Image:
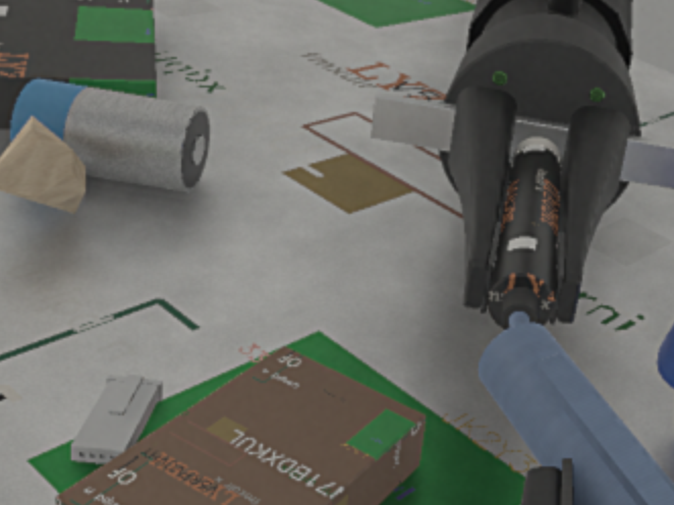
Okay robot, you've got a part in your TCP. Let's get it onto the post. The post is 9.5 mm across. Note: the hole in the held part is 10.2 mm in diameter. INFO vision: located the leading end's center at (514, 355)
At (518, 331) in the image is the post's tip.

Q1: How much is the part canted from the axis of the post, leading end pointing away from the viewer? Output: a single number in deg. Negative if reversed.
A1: -11

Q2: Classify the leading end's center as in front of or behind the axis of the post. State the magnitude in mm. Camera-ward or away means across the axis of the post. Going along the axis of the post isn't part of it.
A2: 33.6 mm in front

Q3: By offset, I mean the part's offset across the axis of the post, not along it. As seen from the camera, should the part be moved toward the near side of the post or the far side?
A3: far

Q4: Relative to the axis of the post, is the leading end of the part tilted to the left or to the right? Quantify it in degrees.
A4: 32 degrees left

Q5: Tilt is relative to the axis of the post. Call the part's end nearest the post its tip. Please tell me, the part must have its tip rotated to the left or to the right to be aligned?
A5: To the right.

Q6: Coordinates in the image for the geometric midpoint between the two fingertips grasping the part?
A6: (650, 497)

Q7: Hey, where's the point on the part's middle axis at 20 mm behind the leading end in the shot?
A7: (583, 445)

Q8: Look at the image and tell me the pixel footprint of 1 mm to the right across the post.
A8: 4.5

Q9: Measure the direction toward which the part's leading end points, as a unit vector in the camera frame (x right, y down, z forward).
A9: [-0.52, -0.51, 0.69]

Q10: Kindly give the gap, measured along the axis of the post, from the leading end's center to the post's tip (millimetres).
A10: 69.9

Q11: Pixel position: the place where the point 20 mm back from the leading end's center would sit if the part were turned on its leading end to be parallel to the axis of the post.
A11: (505, 431)

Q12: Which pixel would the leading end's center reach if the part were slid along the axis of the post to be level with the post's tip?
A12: (532, 191)

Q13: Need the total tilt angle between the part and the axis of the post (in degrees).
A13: 34
